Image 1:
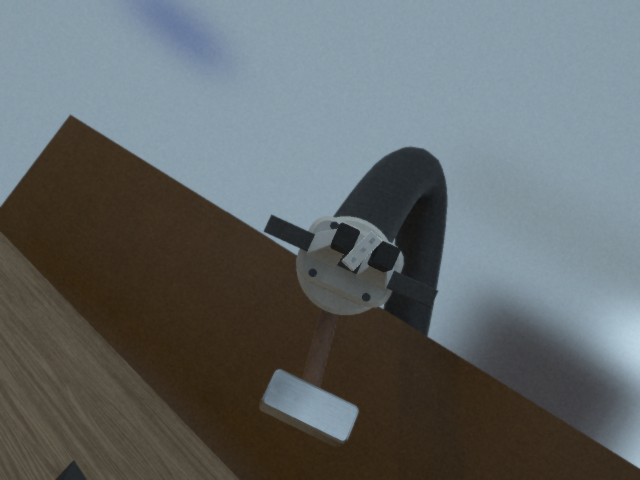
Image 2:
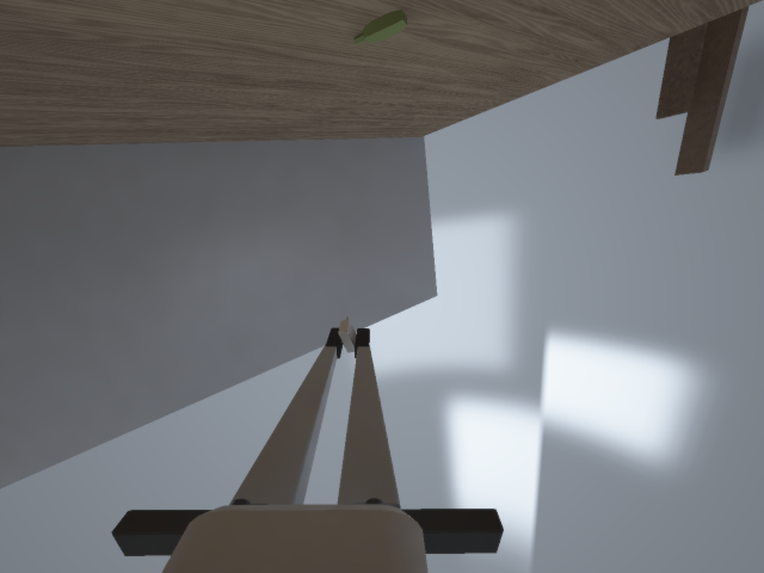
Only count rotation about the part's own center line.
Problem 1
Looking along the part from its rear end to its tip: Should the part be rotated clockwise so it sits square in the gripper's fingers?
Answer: Yes

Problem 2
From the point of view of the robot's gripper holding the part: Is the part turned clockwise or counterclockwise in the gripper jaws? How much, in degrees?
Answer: 20° counterclockwise

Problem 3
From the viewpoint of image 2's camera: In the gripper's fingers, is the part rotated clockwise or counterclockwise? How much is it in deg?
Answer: 20° counterclockwise
